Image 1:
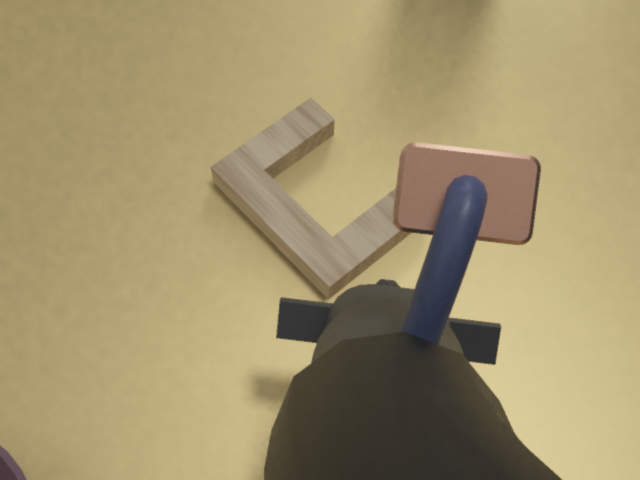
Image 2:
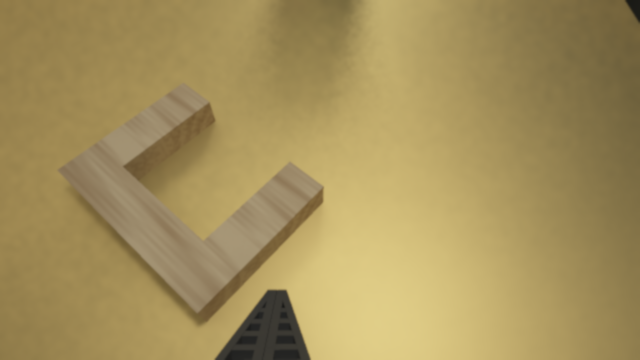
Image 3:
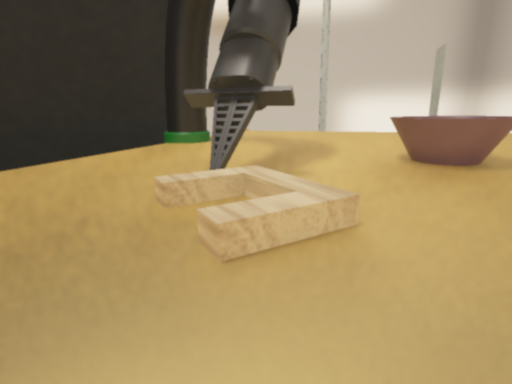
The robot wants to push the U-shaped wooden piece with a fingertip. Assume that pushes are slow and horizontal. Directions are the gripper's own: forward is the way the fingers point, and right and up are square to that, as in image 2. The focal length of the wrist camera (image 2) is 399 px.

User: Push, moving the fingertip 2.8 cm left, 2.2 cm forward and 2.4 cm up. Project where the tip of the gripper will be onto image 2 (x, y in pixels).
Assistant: [220, 228]

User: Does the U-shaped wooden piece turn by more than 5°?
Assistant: No

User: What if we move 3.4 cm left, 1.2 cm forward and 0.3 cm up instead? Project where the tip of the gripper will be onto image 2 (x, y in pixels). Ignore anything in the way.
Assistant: [204, 280]
